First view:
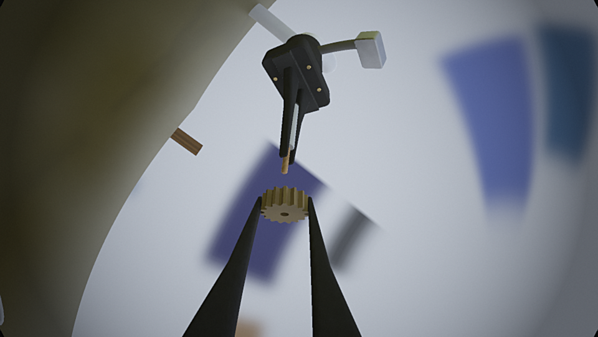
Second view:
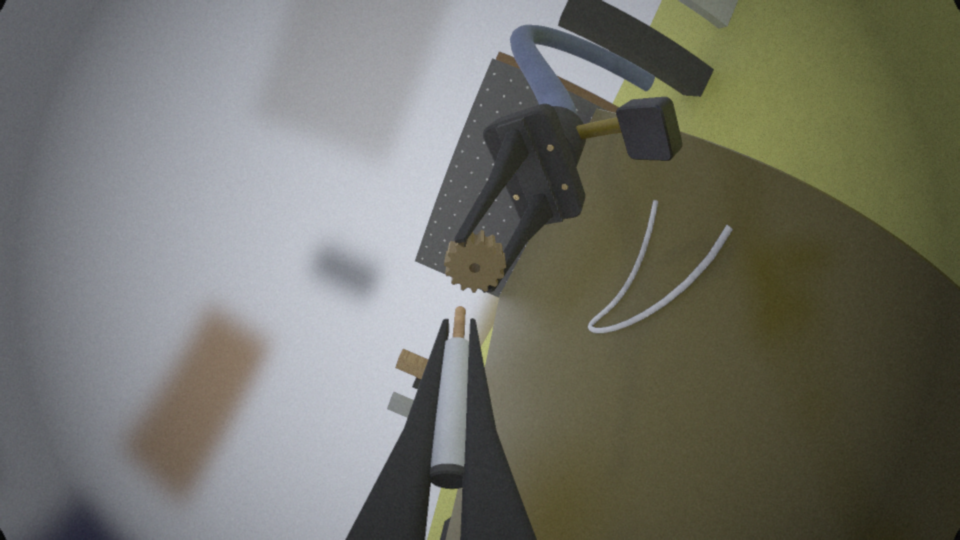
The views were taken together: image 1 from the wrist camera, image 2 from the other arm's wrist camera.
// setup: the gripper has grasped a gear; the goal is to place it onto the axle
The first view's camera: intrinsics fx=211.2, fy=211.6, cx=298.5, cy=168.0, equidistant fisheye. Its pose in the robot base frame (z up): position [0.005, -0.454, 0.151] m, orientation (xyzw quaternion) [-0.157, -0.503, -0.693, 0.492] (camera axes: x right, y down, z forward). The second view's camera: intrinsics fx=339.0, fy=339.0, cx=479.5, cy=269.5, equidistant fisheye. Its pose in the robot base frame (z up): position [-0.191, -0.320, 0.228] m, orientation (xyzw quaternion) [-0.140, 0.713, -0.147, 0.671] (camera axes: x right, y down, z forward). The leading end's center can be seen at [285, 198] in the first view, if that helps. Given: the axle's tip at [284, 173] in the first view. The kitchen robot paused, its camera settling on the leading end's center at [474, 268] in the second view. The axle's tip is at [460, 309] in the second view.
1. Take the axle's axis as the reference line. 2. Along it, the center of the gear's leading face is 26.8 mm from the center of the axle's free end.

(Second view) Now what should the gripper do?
Swing the gear's tail end 4 degrees away from the camera, pivoting on its leading end. Shift the gear 6.1 mm left and 8.0 mm away from the camera. Then slide it straight on.
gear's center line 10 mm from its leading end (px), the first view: [284, 210]
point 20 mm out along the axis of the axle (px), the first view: [281, 195]
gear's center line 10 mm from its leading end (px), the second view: [475, 258]
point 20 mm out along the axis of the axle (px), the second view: [462, 287]
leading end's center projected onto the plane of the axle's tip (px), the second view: [474, 295]
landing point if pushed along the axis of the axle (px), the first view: [288, 166]
